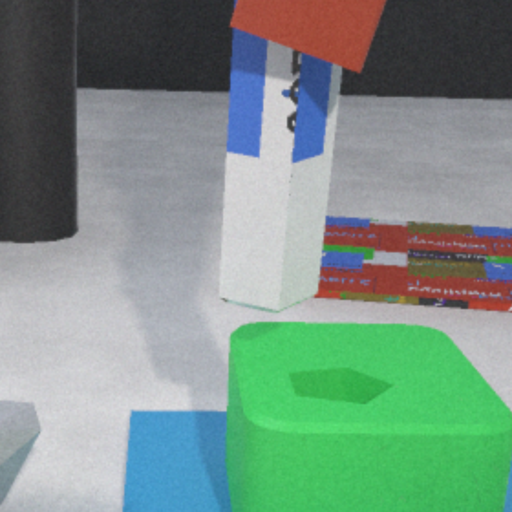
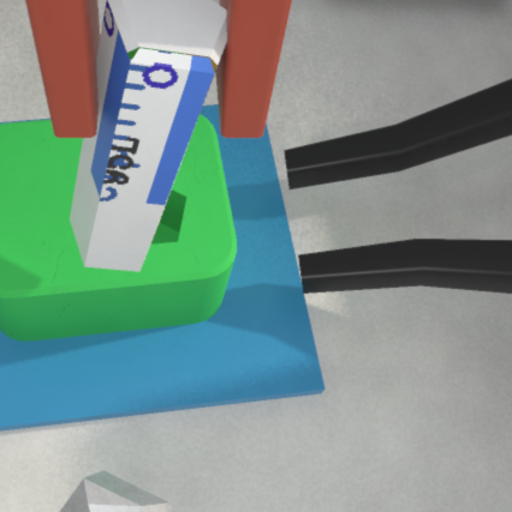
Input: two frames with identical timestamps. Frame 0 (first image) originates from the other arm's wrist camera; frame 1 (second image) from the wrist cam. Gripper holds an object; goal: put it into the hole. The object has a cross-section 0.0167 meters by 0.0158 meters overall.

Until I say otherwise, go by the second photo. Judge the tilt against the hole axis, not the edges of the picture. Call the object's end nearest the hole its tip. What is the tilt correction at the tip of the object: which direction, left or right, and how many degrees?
Right, 8.8°
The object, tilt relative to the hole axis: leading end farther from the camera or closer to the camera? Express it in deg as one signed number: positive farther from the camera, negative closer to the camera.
-1.9
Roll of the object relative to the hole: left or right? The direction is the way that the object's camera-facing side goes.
Left
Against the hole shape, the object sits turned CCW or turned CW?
CW
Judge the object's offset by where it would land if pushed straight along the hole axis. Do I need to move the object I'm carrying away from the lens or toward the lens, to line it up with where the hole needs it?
I need to move it away from the lens.
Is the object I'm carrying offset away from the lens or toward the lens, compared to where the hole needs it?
It's offset toward the lens.
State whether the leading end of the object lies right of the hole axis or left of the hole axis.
Left
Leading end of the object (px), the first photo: (263,295)
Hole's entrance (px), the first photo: (337,384)
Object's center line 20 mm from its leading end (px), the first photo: (273,175)
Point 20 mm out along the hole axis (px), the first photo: (347,263)
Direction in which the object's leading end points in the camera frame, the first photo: [-0.06, 0.84, 0.54]
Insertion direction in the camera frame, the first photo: [-0.04, 0.91, 0.41]
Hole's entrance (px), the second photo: (147,212)
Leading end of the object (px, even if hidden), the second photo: (112,238)
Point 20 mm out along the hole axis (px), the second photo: (149,159)
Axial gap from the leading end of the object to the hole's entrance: 13 mm
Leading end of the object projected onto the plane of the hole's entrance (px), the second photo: (113,267)
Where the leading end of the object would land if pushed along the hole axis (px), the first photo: (260,366)
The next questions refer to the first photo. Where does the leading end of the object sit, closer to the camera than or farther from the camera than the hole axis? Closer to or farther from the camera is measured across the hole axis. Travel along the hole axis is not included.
Farther
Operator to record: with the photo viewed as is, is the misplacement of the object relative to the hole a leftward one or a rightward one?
Leftward
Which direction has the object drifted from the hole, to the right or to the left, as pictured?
It has drifted to the left.
